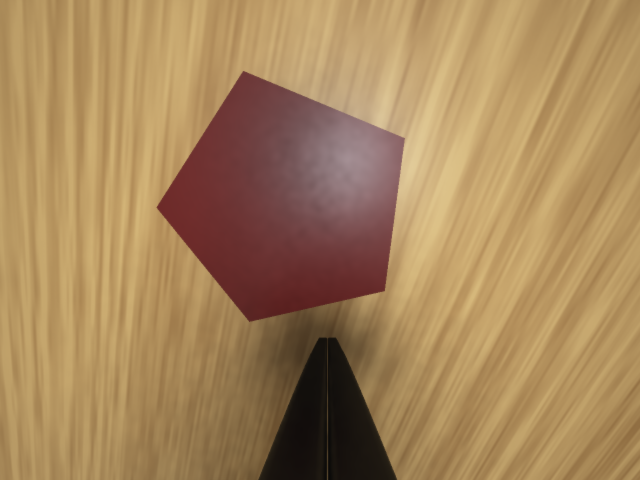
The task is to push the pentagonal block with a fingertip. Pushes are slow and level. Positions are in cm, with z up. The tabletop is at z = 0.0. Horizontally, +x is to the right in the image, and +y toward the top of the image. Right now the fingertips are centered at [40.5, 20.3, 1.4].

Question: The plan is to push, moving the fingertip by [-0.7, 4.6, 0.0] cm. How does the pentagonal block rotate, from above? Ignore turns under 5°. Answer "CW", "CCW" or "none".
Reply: none

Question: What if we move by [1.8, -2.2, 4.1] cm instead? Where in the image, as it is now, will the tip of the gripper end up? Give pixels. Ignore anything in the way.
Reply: [377, 476]

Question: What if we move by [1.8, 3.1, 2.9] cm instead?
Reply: [381, 327]

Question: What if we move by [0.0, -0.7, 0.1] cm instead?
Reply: [327, 361]

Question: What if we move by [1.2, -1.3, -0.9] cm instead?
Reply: [349, 357]

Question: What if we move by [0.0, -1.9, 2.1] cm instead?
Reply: [327, 420]
